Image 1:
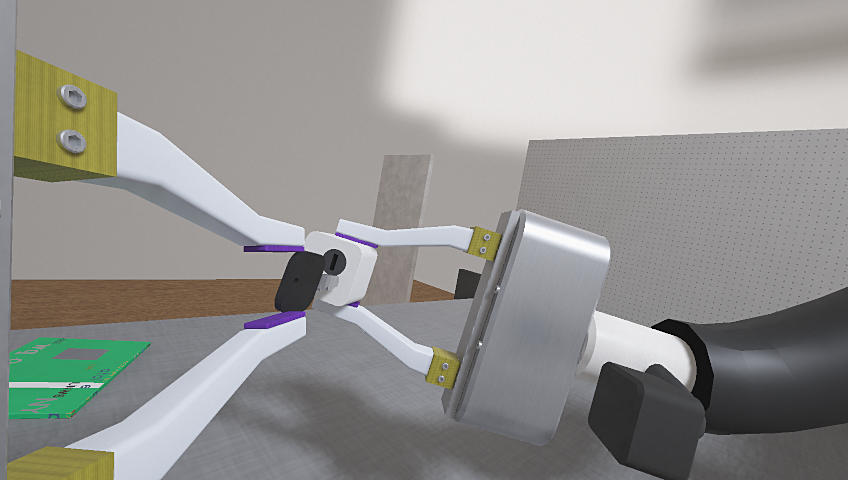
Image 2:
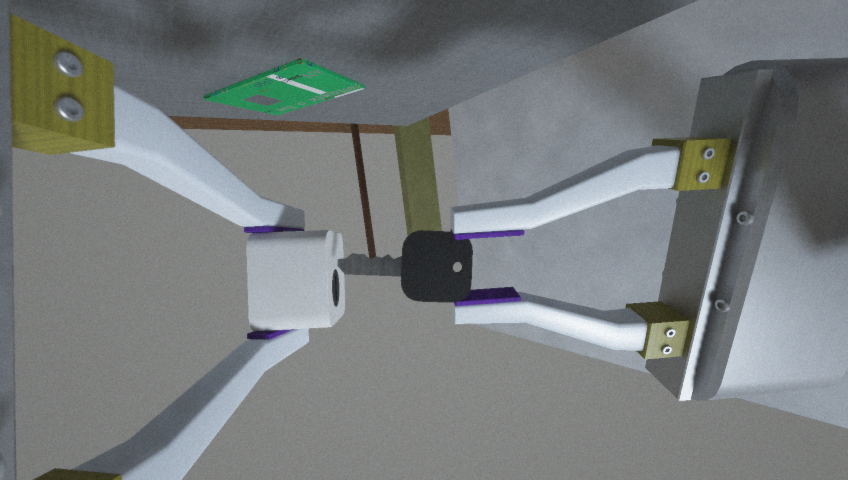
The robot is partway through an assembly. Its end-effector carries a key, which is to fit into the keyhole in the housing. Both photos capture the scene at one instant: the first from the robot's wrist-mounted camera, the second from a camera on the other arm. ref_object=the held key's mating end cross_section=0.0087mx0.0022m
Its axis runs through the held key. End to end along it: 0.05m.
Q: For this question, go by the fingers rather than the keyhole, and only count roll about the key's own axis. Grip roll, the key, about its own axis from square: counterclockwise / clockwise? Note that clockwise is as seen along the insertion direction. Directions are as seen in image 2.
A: clockwise
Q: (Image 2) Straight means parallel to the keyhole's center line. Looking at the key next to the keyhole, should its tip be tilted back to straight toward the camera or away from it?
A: Its tip should be tilted back away from the camera.
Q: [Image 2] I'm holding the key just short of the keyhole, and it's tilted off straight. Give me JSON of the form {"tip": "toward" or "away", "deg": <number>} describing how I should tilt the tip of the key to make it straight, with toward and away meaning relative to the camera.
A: {"tip": "away", "deg": 1.5}
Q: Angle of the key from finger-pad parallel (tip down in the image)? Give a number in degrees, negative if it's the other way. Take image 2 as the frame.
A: -6.0
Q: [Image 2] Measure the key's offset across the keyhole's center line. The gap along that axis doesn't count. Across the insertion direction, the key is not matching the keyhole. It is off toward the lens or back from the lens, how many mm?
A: Toward the lens, 6.8 mm.
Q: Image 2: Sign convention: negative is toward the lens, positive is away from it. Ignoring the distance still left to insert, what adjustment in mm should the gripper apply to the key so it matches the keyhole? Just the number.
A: 6.8
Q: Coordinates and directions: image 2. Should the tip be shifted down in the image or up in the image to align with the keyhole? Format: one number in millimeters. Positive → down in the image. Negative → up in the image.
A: 9.7
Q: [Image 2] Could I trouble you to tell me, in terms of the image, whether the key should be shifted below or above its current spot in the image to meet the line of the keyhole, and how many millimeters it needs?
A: Below, 9.7 mm
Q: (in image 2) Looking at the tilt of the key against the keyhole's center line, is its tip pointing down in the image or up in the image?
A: up
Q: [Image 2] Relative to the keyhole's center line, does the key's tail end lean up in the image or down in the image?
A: down
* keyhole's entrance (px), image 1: [333, 262]
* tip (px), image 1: [336, 283]
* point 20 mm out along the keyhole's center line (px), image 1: [316, 262]
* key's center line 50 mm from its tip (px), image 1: [285, 280]
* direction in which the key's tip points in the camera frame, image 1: [0.16, 0.14, 0.98]
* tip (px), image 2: [337, 262]
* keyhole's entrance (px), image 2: [335, 287]
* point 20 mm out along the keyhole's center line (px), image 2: [387, 285]
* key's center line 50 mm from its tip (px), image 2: [470, 267]
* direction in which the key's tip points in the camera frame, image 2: [-1.00, -0.05, -0.08]
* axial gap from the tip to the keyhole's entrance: 2.3 mm
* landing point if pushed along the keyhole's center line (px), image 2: [331, 262]
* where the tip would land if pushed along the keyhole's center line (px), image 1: [338, 283]
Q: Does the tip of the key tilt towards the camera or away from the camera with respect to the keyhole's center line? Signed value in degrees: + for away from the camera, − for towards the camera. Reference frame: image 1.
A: 0.9
